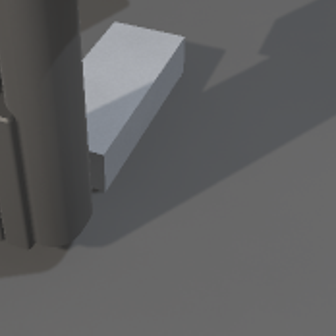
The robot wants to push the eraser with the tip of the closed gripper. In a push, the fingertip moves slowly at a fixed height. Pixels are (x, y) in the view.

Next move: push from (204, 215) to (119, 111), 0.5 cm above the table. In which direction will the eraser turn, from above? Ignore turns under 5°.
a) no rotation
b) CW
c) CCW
b
